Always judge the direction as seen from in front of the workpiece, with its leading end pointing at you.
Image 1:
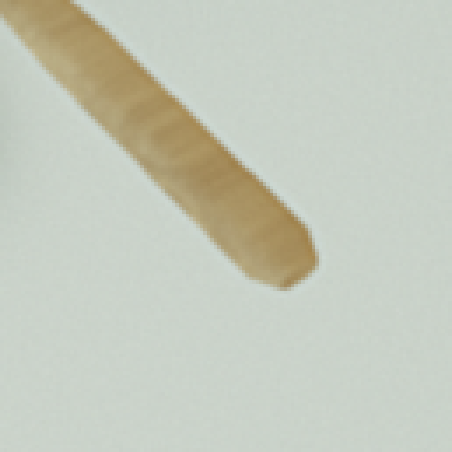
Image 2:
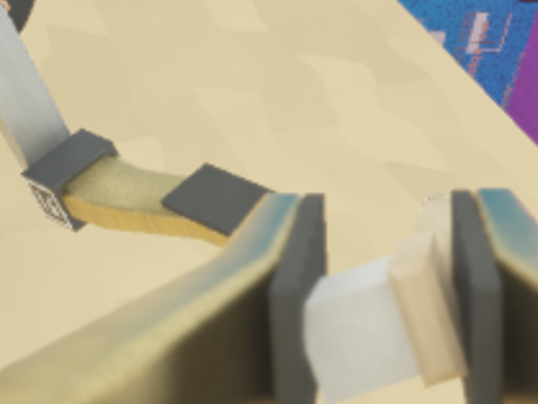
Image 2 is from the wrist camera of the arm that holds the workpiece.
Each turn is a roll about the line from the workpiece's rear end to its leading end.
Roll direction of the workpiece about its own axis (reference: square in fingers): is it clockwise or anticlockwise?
Clockwise
